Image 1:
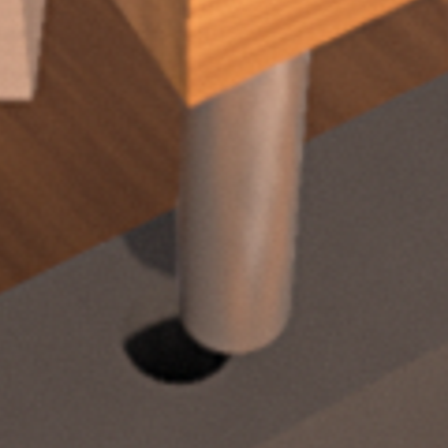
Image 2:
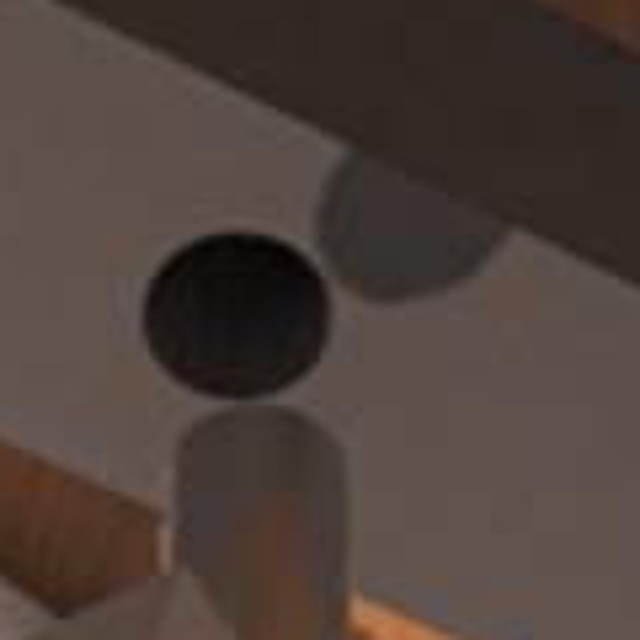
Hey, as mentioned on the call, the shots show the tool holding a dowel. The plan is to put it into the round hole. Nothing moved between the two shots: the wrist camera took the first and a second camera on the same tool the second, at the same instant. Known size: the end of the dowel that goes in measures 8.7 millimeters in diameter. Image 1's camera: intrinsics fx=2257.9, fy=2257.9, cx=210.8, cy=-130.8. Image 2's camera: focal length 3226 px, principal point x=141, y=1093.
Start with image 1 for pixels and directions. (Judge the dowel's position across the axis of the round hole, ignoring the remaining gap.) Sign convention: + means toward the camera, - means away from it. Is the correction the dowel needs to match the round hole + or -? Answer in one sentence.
The correction is -.
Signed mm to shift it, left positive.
4.3 mm
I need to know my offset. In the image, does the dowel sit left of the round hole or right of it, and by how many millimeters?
Right of it, 4.3 mm
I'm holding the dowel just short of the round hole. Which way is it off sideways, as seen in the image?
Right.
